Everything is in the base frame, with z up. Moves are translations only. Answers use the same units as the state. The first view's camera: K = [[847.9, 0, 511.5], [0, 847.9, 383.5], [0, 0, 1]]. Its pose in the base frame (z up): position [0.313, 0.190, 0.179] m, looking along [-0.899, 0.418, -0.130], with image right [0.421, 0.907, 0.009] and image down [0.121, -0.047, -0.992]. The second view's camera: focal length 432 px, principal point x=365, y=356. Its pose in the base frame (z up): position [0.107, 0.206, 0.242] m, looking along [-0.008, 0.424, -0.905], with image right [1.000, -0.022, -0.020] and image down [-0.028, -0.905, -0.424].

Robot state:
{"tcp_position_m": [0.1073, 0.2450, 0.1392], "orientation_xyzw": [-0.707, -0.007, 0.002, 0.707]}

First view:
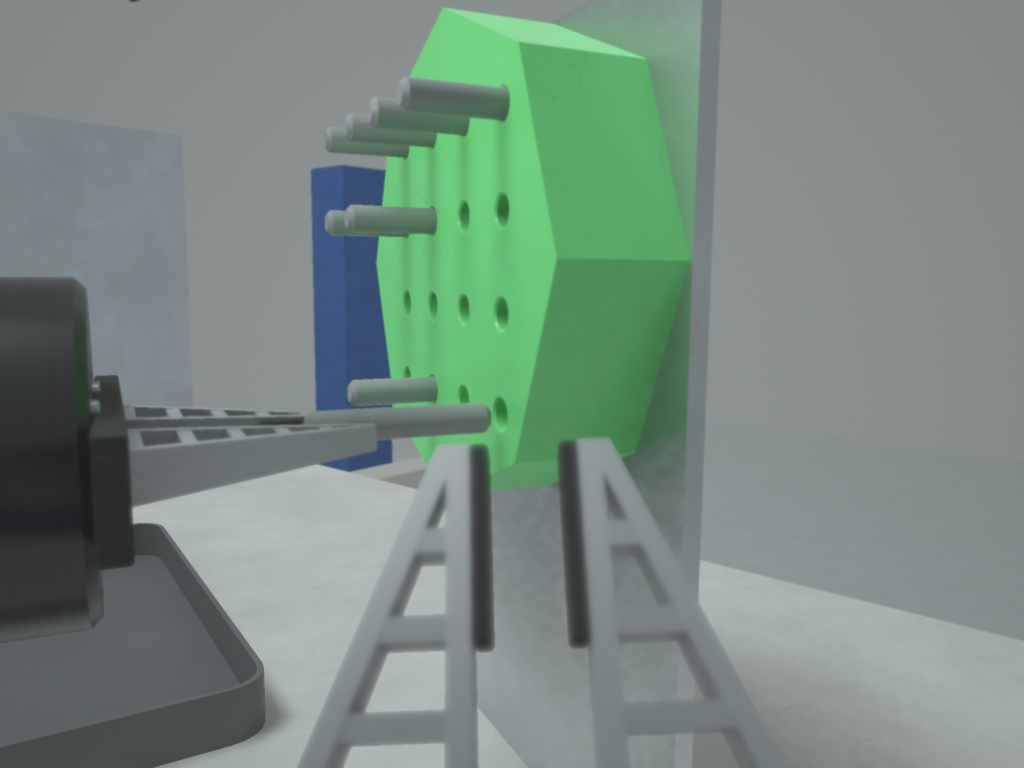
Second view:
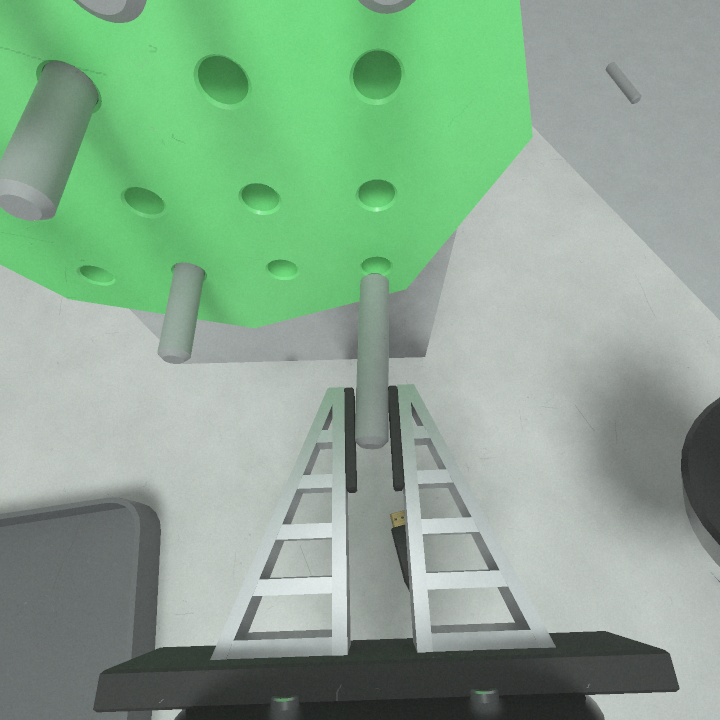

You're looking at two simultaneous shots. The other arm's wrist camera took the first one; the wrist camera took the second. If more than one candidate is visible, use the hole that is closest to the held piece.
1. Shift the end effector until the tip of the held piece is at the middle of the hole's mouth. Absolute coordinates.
[0.1078, 0.2483, 0.1399]
